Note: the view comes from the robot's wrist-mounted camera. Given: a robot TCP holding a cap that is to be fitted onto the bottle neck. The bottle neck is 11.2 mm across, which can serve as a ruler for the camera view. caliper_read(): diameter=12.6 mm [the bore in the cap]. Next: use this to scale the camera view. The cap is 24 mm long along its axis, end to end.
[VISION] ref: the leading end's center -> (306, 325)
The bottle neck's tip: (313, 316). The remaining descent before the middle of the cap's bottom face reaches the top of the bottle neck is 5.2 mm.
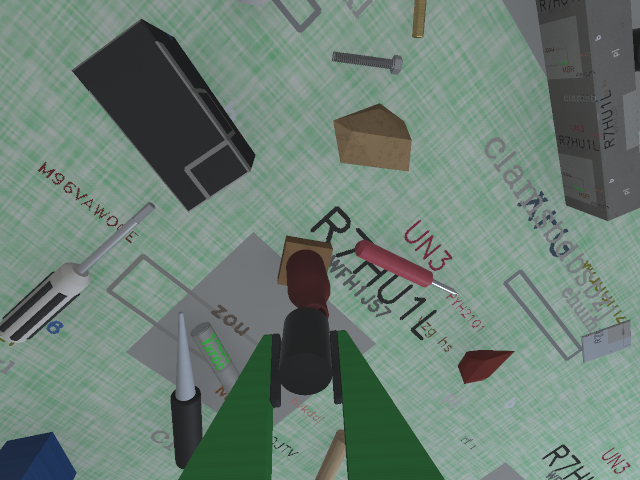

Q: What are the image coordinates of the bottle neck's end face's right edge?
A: (328, 314)
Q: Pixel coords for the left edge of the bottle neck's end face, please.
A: (298, 319)
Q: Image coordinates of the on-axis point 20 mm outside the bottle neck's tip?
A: (320, 351)
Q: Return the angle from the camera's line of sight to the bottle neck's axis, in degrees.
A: 33°
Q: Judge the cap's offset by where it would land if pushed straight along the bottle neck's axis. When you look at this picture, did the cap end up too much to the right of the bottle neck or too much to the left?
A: left
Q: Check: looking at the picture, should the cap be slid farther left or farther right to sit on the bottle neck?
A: Farther right
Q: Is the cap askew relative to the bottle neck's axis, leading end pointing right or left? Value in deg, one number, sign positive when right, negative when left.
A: 5
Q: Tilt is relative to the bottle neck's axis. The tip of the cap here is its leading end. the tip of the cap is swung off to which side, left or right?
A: right
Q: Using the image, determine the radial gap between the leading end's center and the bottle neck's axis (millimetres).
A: 3 mm
